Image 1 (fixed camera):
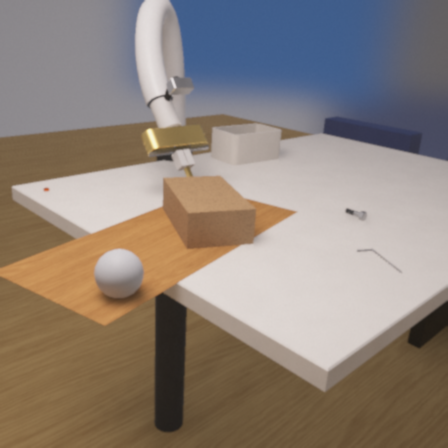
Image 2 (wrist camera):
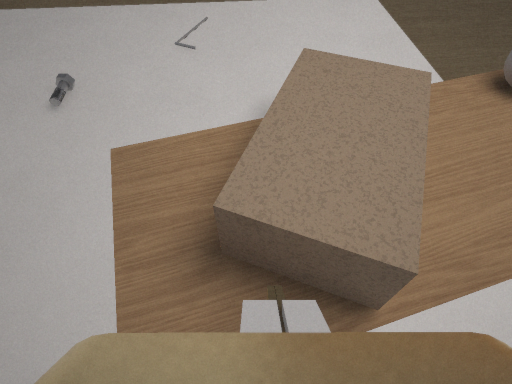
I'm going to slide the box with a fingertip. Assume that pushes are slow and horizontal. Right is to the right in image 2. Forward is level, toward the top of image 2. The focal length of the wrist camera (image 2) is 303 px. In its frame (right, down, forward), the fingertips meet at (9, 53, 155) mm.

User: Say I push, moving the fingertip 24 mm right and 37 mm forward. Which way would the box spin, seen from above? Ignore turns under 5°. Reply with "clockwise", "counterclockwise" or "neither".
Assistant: neither

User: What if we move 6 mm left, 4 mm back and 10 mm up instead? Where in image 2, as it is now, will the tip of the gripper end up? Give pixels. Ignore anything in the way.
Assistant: (263, 295)

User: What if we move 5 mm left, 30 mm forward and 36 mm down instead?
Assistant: (262, 267)

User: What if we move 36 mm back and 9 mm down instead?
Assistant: (276, 377)
